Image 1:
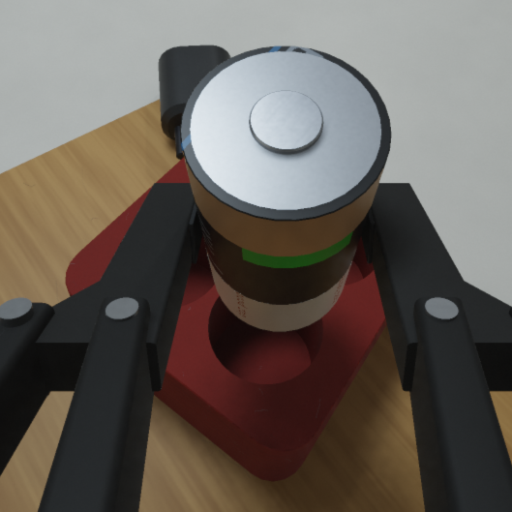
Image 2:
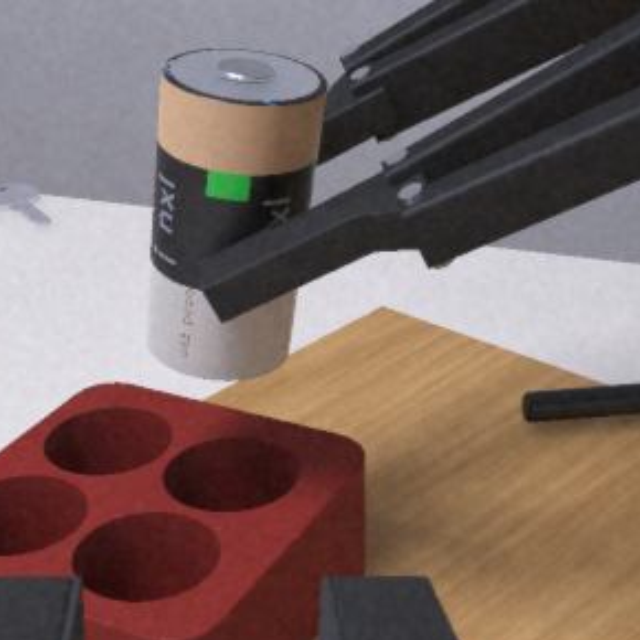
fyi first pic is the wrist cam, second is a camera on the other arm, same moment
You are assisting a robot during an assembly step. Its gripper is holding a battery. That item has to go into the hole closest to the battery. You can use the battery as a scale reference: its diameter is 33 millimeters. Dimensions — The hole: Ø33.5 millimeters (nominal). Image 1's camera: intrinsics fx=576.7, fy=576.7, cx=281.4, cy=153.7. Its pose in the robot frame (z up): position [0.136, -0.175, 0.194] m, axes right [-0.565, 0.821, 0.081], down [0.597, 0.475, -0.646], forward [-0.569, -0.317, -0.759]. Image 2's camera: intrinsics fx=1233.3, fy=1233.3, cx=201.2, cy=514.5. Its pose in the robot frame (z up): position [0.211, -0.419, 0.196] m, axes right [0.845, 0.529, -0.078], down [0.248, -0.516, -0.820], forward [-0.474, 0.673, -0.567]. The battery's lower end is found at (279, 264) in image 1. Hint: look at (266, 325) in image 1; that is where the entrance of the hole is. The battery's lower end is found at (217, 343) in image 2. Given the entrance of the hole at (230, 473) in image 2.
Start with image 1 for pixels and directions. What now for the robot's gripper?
Swing the battery's top 2° right and 9° farther from the camera, pivoting on its leading end. Shift the battery 1.2 mm left and 1.0 mm closer to the camera. Then push it straight in.
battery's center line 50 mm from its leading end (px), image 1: (284, 159)
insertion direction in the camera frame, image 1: [-0.08, 0.65, 0.76]
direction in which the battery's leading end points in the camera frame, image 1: [-0.02, 0.52, 0.85]
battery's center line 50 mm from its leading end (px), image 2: (239, 128)
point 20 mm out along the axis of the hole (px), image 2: (225, 401)
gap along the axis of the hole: 34.3 mm
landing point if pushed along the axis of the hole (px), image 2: (227, 470)
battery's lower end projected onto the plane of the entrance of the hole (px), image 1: (270, 323)

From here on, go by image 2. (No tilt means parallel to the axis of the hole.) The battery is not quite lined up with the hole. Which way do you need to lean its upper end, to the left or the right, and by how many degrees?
To the left, 9°

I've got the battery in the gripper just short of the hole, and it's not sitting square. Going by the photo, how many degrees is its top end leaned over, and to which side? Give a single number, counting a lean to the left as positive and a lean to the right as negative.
-9°

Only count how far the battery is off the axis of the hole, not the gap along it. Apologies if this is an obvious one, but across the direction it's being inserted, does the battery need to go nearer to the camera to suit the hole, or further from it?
nearer

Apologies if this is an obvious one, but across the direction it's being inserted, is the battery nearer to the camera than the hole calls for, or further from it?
further
